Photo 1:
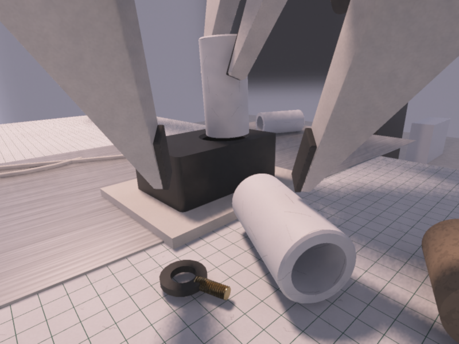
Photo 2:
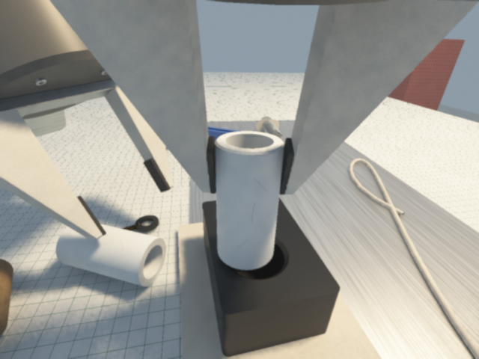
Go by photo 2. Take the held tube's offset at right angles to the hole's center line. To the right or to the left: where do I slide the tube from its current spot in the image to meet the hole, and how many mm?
To the right, 6 mm
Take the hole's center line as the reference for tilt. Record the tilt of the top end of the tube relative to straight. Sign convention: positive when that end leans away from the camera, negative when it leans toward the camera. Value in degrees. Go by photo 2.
2°
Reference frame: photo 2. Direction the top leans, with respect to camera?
Away from the camera.
